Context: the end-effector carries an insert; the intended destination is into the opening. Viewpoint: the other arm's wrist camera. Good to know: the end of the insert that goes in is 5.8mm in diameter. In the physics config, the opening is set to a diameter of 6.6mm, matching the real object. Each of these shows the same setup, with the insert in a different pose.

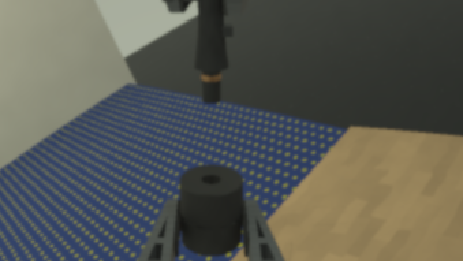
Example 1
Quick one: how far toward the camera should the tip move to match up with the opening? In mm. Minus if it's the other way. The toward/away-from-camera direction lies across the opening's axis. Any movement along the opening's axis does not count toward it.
0.0

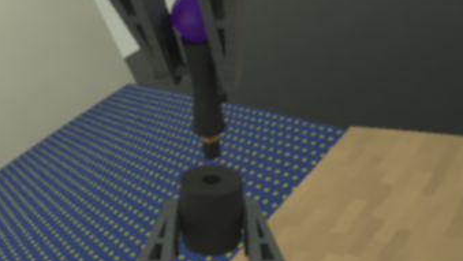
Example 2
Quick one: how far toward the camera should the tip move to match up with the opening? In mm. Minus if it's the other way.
0.4
